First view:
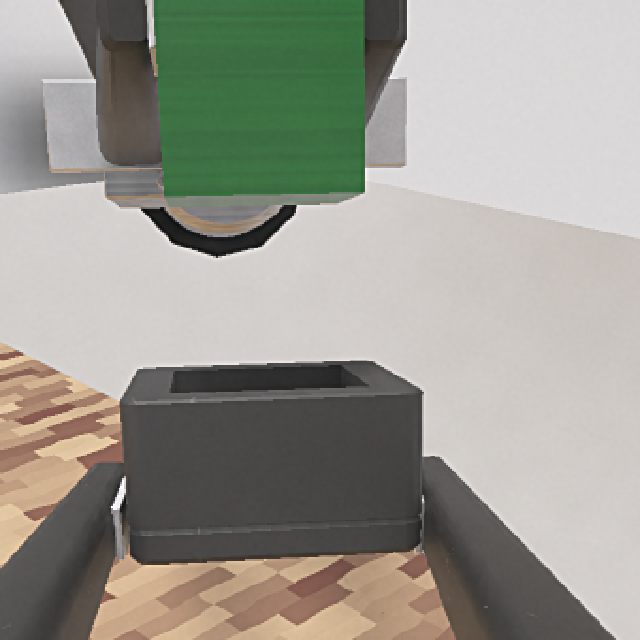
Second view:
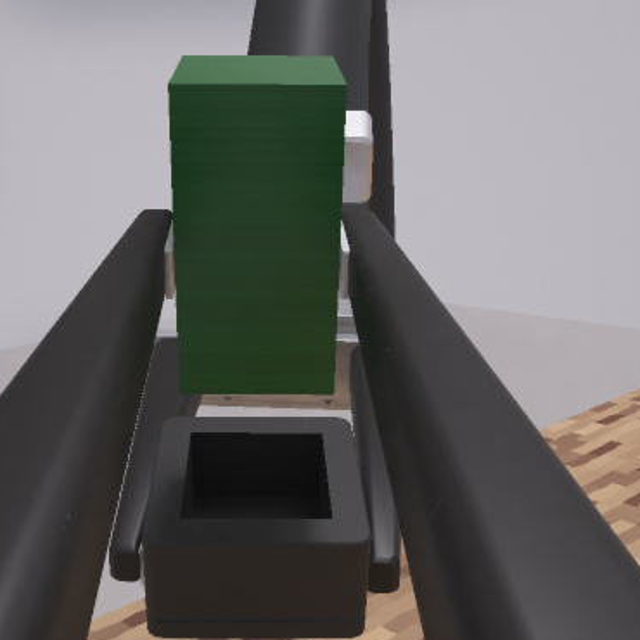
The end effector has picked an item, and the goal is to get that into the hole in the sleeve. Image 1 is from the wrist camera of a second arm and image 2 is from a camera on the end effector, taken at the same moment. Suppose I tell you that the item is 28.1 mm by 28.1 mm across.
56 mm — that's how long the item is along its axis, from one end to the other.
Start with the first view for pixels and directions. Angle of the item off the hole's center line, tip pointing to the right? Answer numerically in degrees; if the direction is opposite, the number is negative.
0.0
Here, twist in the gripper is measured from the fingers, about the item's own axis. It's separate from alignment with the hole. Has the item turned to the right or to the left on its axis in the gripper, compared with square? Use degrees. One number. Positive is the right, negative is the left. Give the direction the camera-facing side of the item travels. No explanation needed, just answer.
0.0
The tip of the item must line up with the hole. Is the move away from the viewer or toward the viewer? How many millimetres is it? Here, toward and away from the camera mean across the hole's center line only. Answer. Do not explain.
0.0 mm
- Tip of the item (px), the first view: x=258, y=200
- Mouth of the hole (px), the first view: x=263, y=378
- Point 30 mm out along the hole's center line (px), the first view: x=258, y=181
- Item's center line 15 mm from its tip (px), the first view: x=255, y=95
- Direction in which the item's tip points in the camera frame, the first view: [0.02, 0.97, 0.26]
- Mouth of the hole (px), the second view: x=256, y=472
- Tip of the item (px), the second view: x=256, y=357
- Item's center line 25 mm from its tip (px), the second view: x=257, y=238
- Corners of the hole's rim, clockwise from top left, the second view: x=190, y=432, x=322, y=433, x=332, y=519, x=179, y=518
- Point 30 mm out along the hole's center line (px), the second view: x=256, y=344
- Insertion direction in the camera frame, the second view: [0.00, 0.93, 0.38]
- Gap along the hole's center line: 27.2 mm
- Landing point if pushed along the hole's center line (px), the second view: x=256, y=472
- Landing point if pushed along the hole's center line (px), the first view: x=263, y=378
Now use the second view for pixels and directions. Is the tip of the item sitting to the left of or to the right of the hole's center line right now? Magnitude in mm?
0.0 mm
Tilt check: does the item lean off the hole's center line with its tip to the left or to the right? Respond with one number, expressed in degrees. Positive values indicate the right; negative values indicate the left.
0.0
